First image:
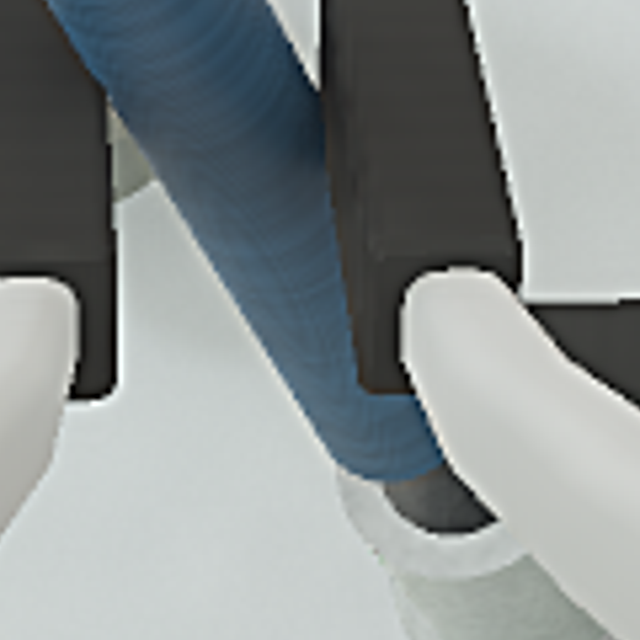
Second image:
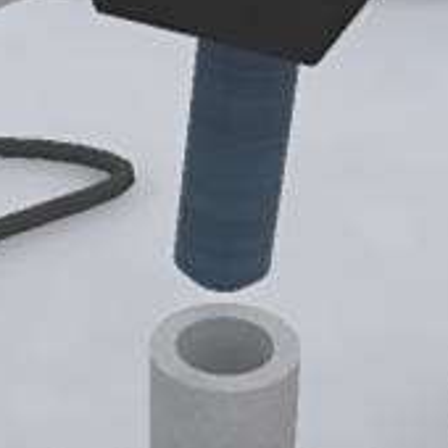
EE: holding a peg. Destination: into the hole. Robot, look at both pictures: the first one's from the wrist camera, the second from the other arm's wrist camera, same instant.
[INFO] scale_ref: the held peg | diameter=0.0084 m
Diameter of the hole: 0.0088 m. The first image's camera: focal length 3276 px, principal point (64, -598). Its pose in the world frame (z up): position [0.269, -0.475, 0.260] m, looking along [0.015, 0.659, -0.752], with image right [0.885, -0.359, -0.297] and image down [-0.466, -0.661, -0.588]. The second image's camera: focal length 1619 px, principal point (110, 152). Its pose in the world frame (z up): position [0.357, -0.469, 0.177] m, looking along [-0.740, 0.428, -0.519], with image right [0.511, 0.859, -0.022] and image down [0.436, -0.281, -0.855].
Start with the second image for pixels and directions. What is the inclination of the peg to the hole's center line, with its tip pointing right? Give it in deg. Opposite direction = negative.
-5
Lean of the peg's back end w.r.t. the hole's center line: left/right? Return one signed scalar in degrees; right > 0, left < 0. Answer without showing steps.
5
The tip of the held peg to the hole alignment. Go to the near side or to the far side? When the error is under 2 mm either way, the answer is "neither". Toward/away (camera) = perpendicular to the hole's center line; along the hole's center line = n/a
neither
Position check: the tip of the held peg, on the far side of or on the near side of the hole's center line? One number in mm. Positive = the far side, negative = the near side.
1.1
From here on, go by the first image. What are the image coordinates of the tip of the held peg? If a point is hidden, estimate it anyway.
(401, 418)
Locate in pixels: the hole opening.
(455, 454)
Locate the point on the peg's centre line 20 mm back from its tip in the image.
(293, 230)
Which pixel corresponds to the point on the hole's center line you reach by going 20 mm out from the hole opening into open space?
(356, 309)
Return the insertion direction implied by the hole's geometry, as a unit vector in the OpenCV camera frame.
[0.33, 0.59, 0.73]
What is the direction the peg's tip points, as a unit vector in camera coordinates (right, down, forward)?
[0.33, 0.66, 0.67]
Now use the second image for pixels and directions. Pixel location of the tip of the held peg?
(219, 275)
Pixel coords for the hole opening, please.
(224, 345)
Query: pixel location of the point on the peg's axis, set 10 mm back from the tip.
(232, 174)
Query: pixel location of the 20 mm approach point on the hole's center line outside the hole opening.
(230, 146)
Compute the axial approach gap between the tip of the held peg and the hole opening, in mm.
6.6
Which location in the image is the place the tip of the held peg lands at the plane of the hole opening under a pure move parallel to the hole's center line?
(218, 337)
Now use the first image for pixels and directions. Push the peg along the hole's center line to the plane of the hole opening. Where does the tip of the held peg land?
(433, 463)
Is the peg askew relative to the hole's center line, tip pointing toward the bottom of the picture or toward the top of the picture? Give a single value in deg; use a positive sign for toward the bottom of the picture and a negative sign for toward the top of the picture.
5
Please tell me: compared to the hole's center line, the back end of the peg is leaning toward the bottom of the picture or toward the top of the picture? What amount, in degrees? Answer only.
5 deg up
